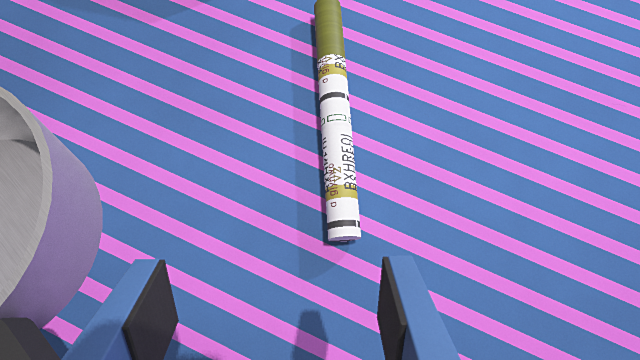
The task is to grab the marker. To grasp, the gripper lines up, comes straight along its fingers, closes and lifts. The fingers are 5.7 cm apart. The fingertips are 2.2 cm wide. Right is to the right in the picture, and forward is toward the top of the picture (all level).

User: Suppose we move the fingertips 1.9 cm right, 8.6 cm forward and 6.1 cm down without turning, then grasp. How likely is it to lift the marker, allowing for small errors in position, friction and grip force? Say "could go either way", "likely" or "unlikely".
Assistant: could go either way

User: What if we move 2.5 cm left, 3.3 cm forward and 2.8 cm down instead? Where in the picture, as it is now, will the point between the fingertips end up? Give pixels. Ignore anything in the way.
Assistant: (218, 198)

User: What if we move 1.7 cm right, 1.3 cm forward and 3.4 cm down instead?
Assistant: (331, 256)
